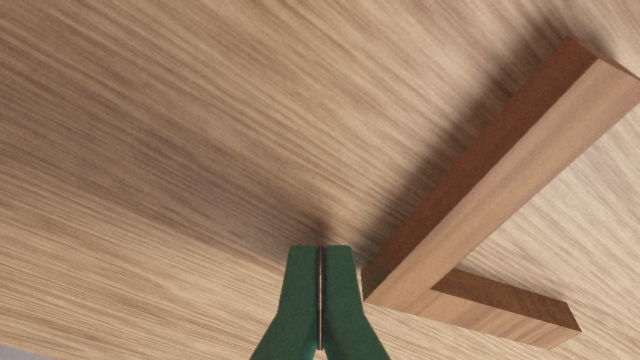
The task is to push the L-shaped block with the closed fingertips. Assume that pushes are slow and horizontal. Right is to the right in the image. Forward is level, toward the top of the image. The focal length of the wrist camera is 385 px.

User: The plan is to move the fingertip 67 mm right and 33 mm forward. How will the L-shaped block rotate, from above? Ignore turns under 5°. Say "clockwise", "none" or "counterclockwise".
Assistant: clockwise
